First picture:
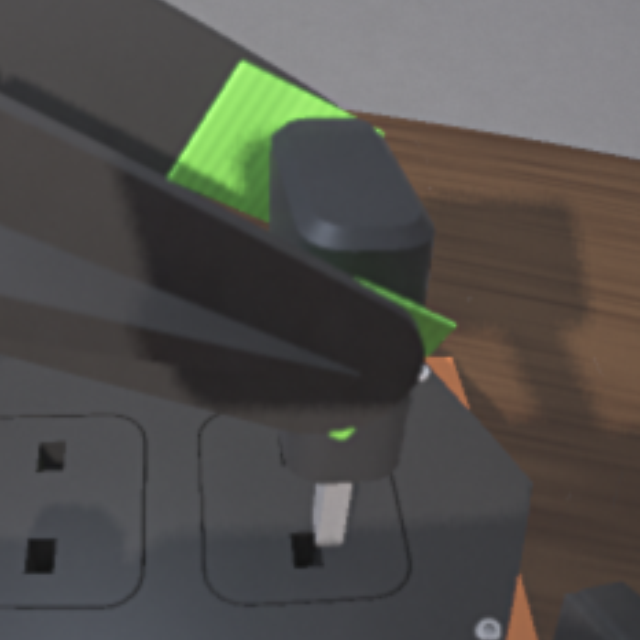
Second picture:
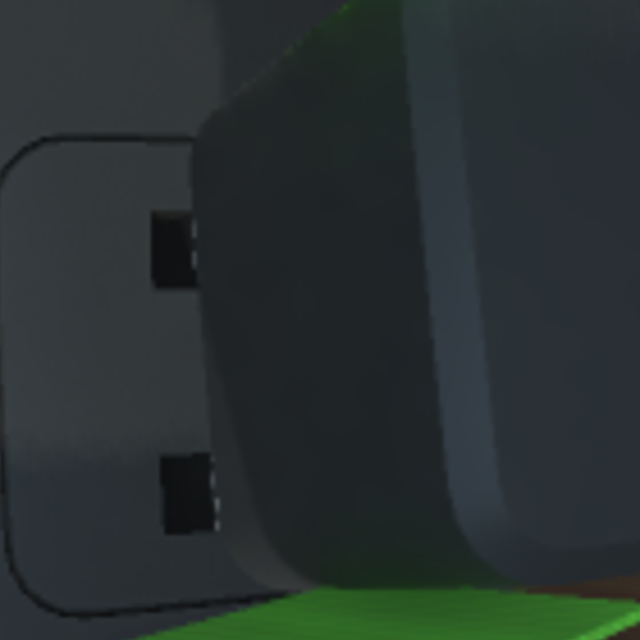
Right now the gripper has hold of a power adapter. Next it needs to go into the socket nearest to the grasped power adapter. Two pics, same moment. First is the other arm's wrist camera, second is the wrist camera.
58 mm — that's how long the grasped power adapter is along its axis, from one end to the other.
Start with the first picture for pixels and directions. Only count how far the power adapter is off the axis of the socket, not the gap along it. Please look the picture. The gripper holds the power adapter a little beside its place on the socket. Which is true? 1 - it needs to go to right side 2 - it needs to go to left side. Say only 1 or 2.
2

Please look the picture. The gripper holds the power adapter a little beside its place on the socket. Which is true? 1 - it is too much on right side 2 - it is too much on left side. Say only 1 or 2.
1

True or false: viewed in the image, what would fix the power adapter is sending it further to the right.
False

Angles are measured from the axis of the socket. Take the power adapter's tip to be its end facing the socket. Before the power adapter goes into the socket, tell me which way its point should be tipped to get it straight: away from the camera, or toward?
Away

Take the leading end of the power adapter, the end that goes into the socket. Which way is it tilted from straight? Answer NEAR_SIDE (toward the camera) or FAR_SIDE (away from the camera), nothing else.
NEAR_SIDE
